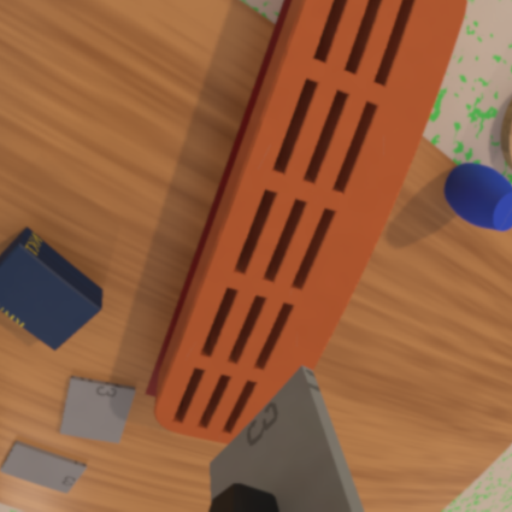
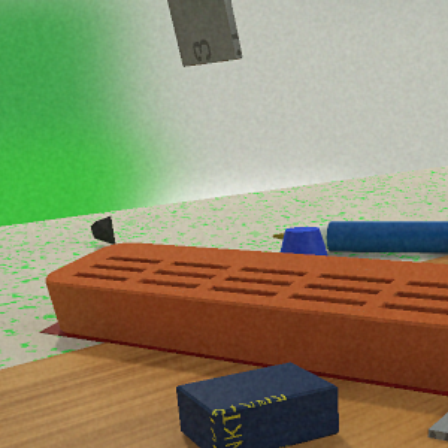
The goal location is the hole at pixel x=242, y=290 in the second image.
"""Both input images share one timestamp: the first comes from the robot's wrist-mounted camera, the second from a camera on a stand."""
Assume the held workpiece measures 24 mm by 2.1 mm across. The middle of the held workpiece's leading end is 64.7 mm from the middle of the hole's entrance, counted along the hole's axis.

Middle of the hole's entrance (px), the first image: (254, 233)
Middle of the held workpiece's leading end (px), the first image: (258, 420)
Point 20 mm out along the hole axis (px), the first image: (262, 266)
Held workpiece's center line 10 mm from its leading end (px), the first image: (266, 465)
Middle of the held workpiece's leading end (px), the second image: (211, 62)
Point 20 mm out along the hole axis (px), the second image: (230, 227)
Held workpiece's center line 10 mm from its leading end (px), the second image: (202, 20)
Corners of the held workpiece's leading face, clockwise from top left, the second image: (183, 67), (189, 65), (242, 58), (236, 59)
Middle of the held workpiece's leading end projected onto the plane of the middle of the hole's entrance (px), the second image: (252, 296)
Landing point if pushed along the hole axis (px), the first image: (236, 249)
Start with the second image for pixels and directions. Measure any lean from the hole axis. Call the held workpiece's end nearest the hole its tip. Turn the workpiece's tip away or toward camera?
away
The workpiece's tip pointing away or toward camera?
toward
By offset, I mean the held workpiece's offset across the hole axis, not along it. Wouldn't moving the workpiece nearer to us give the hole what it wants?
No
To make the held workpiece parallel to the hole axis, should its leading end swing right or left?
Left
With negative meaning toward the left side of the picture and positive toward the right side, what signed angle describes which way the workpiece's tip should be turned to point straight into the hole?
-3°
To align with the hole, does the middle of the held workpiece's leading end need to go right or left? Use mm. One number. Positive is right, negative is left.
-2.8
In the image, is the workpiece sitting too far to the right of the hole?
Yes
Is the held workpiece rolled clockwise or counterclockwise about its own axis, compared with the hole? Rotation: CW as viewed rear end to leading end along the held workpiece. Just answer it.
Clockwise
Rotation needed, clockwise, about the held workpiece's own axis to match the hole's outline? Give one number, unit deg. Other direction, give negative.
-16
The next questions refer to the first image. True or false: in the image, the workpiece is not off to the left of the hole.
False
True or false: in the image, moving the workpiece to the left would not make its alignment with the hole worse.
False
